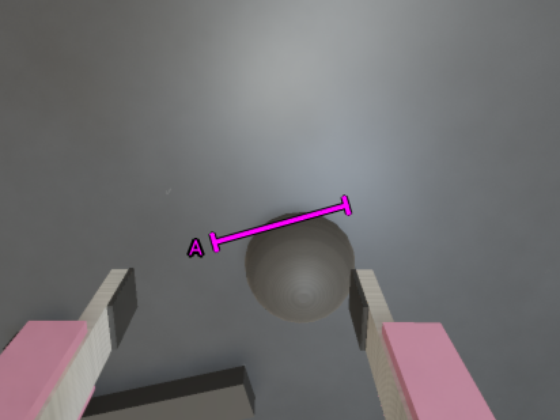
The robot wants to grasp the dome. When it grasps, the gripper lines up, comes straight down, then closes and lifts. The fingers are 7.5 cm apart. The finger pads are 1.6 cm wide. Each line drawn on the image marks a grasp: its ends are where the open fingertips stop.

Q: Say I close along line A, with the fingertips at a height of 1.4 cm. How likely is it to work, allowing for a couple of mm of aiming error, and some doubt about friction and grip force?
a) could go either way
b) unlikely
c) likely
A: b
